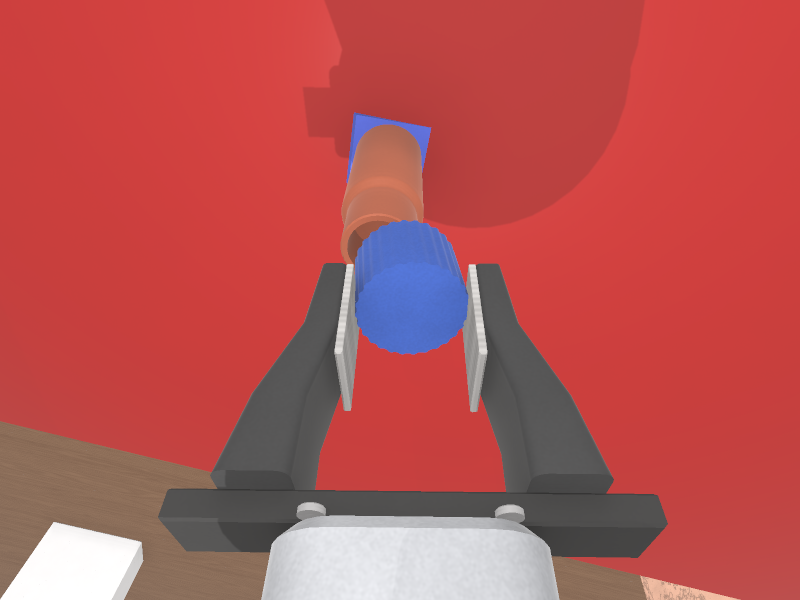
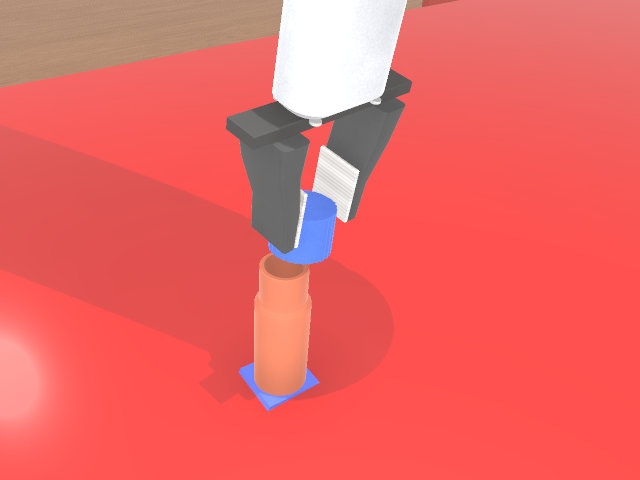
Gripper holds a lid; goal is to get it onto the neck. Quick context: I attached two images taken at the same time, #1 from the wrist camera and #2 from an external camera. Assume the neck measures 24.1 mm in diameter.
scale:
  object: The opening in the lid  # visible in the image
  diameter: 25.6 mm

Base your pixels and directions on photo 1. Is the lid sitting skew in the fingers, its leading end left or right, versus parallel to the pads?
Left
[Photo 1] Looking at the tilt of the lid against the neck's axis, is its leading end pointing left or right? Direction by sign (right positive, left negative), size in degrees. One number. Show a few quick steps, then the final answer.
Leading end at x=405, y=265
20 mm back along its center line: x=411, y=304
If it were straight, that would be at x=404, y=306
The difference has a component of 7.0 px right
At about 3.73 px/mm, that's 7.0 / 3.73 = 1.9 mm
Its tail end leans asin(1.9 / 20) = 5° that way, so its leading end points left
=> -5
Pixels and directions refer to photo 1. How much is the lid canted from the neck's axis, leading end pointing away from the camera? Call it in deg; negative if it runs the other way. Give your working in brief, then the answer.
If it were straight, the lid would be seen about 33° from end-on
It's seen about 32° from end-on
Its tail end leans 33 - 32 = 1° toward the camera, so its leading end points away from the camera
=> 1
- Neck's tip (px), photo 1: x=378, y=249
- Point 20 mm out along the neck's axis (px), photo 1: x=375, y=286
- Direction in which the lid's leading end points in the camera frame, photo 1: [-0.08, -0.58, 0.81]
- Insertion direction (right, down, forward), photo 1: [0.02, -0.60, 0.80]
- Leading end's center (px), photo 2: x=299, y=246
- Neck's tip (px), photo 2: x=284, y=264
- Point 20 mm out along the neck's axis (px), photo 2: x=286, y=230
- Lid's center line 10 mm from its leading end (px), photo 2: x=301, y=228
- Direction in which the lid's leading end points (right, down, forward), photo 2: [-0.12, 0.85, 0.51]
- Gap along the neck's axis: 7.6 mm
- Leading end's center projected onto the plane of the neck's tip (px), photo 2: x=299, y=259
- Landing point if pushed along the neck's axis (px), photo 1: x=405, y=252
